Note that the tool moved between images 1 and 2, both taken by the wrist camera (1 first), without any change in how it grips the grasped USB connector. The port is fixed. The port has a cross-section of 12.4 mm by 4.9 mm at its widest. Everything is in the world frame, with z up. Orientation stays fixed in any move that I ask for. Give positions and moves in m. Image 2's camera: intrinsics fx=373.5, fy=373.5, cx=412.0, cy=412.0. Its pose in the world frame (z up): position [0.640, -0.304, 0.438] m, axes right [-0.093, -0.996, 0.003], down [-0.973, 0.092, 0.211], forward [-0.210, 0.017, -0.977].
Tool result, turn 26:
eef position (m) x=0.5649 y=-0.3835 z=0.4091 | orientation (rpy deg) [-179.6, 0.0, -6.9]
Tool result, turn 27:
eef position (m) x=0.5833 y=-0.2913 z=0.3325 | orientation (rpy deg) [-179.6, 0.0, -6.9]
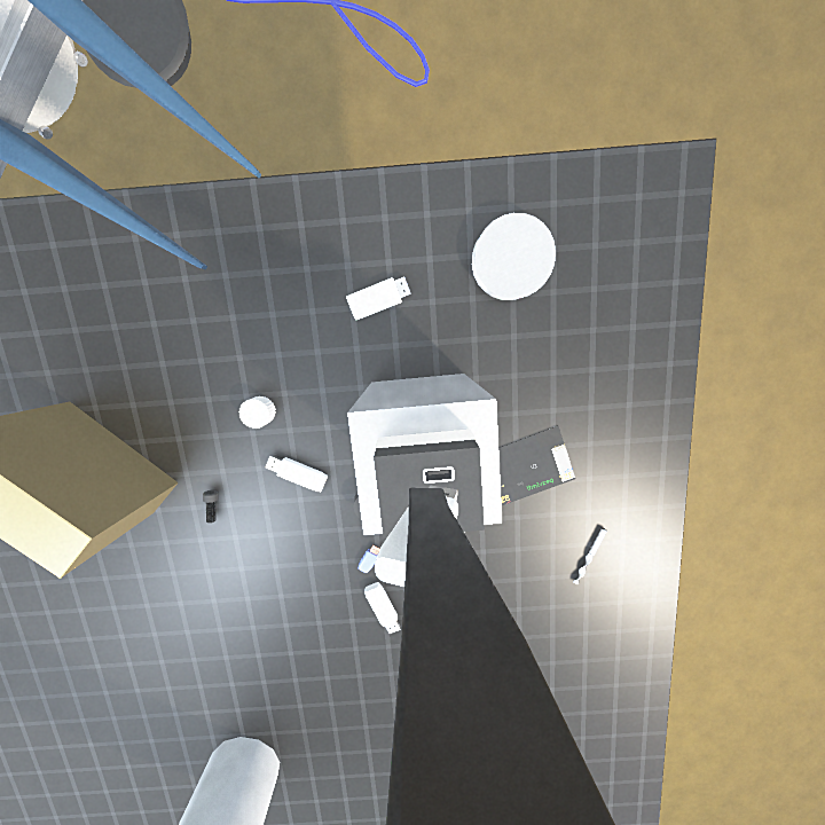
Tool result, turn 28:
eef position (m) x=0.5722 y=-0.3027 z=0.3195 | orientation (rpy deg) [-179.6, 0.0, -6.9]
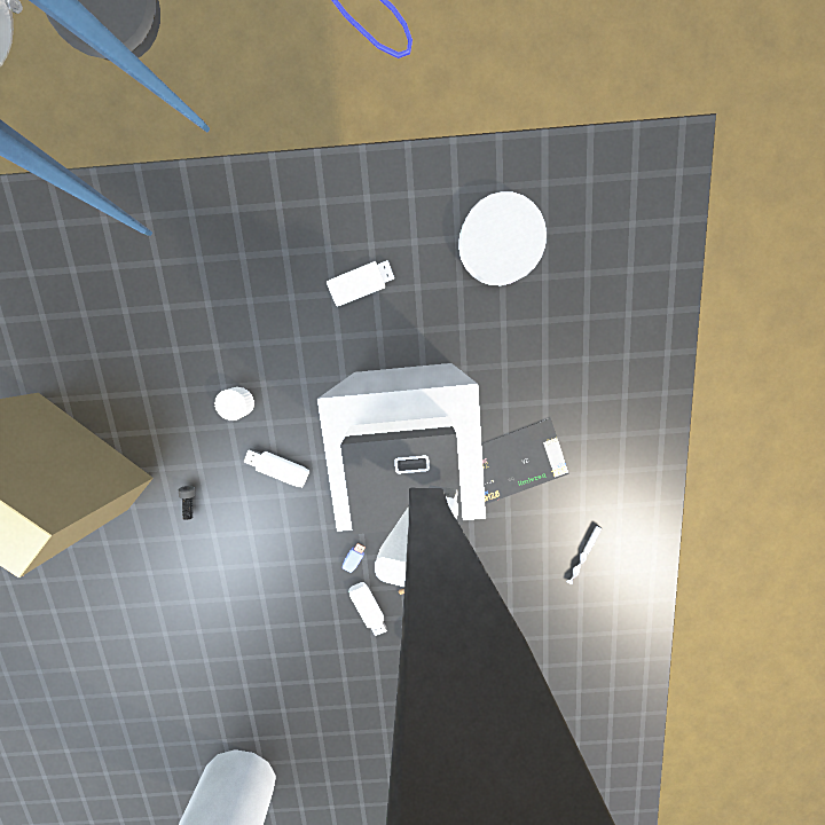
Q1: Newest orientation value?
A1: [-179.6, 0.0, -6.9]
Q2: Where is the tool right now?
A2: x=0.5722 y=-0.3027 z=0.3195
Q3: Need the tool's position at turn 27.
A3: x=0.5833 y=-0.2913 z=0.3325
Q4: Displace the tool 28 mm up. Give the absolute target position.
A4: x=0.5722 y=-0.3027 z=0.3475
